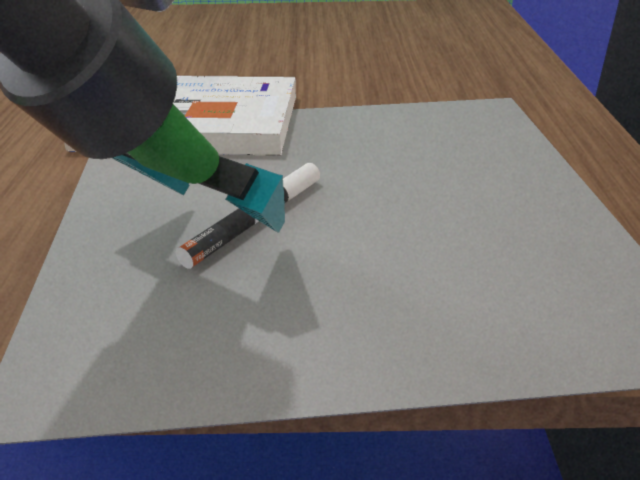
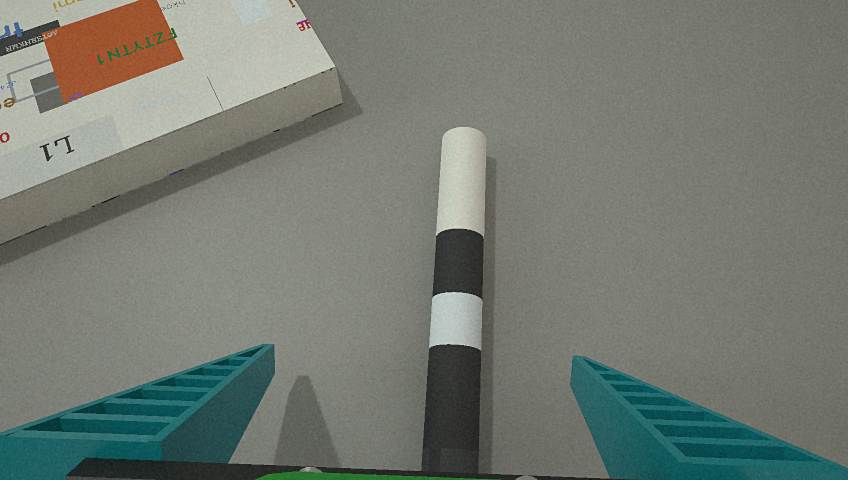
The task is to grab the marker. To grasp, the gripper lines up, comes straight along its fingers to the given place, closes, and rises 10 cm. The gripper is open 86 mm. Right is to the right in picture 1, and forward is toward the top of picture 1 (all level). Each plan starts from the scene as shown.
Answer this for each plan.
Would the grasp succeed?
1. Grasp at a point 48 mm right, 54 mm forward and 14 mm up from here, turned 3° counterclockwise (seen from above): No.
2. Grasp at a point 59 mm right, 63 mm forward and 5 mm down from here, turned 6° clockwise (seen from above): Yes.
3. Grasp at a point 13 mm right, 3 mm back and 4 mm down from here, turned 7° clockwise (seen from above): Yes.
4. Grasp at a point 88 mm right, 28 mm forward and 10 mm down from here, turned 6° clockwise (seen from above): No.
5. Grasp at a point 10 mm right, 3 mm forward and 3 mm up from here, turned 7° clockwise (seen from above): No.
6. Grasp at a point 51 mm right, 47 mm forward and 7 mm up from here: No.
